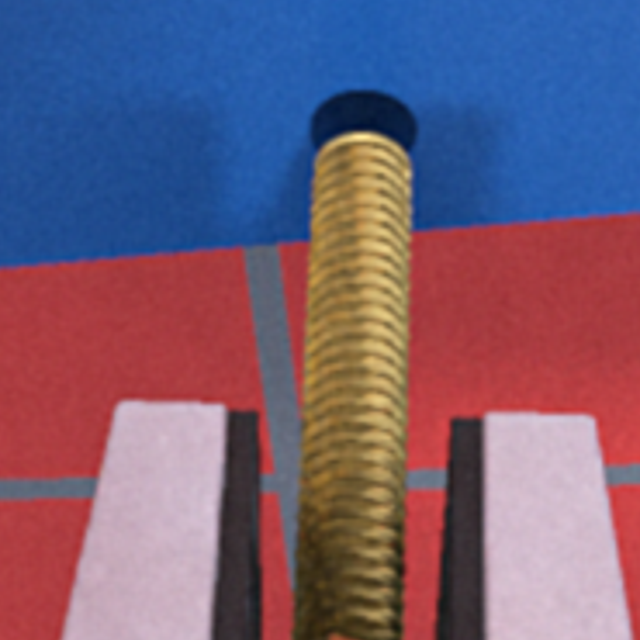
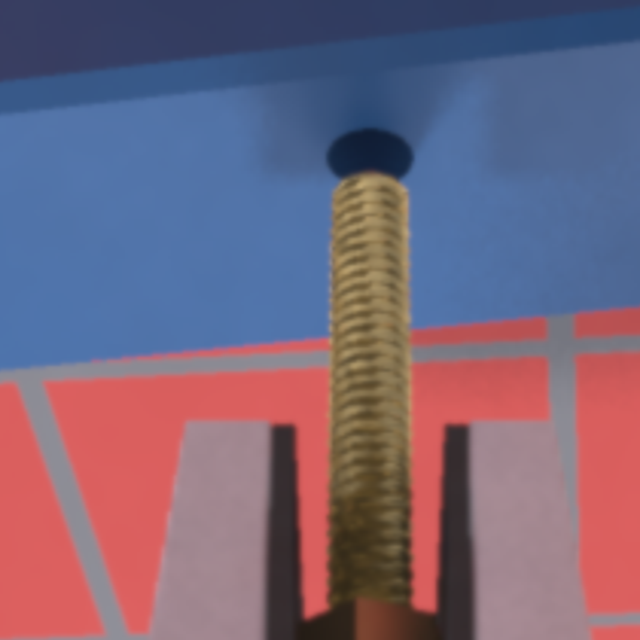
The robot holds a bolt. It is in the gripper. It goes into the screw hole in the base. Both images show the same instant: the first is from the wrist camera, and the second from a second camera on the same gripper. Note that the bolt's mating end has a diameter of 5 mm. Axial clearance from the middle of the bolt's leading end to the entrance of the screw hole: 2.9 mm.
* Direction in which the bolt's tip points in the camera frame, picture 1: [0.03, -0.76, 0.65]
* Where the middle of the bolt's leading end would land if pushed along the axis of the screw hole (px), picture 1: (363, 125)

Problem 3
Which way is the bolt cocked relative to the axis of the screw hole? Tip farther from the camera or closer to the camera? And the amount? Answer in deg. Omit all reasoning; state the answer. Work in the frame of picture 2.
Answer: 0°

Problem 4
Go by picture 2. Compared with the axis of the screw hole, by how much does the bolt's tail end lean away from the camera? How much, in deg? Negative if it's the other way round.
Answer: 0

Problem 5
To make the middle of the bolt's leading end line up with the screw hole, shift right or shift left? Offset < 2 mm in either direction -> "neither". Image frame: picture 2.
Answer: neither
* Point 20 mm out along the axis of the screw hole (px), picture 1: (354, 427)
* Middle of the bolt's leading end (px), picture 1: (362, 165)
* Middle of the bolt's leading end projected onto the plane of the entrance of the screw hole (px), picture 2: (370, 161)
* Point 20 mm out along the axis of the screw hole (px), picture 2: (369, 413)
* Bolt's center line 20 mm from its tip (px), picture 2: (370, 456)
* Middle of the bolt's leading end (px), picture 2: (370, 196)

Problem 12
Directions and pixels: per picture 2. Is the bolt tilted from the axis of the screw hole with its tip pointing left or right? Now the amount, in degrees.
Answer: 0°
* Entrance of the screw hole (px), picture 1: (363, 130)
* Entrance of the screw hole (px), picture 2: (370, 158)
